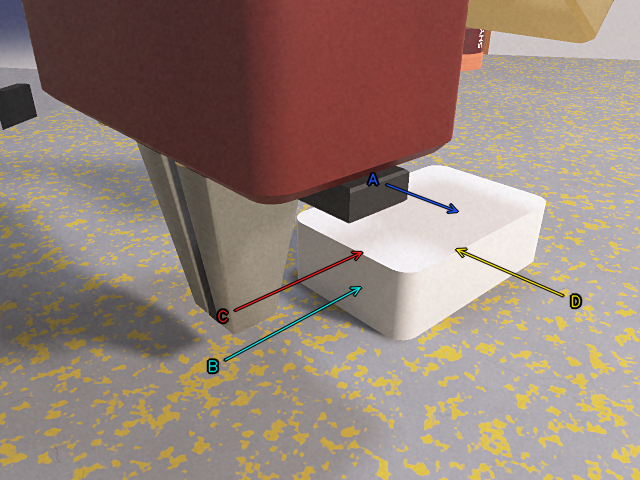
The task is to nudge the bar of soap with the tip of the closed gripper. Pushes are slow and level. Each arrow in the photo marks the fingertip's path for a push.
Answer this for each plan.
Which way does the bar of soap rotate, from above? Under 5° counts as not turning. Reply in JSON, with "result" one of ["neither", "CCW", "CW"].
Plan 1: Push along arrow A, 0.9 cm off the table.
{"result": "CW"}
